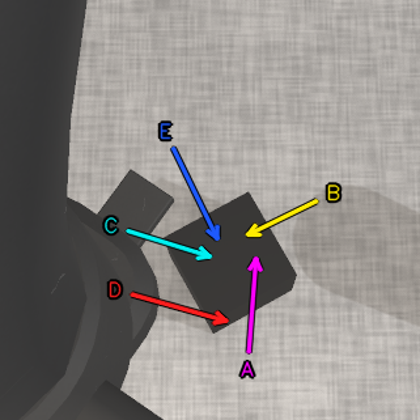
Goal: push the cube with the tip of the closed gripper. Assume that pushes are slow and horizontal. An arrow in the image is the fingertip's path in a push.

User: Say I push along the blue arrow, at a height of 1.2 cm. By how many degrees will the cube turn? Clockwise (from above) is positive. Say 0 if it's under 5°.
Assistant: 0
